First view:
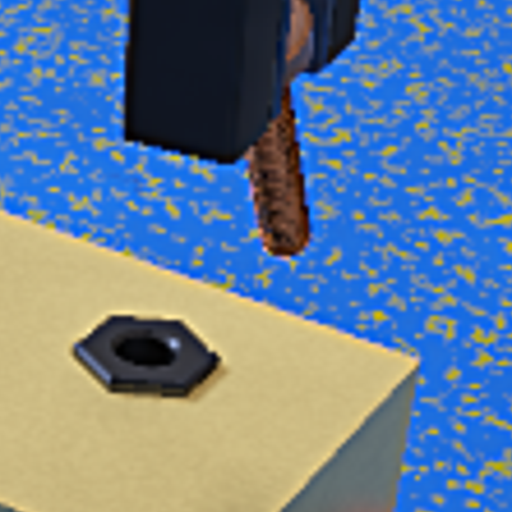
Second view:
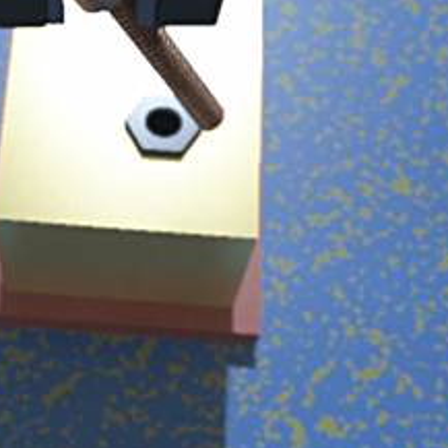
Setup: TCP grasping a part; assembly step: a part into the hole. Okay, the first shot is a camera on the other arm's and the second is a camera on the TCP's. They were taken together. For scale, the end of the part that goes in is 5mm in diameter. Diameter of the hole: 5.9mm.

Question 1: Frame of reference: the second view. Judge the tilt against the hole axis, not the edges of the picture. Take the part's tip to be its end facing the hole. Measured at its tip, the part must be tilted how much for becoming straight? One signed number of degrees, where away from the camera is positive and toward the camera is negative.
-9°
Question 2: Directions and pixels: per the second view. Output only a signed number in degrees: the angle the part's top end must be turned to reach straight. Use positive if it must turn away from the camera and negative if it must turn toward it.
9
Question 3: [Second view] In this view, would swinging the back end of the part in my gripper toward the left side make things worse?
Yes
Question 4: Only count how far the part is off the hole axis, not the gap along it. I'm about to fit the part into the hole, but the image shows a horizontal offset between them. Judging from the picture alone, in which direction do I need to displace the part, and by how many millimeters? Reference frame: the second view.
Left, 8 mm.
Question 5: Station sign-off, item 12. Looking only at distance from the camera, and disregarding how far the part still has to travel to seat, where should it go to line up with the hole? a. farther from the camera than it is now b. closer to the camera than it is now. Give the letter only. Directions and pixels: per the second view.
a
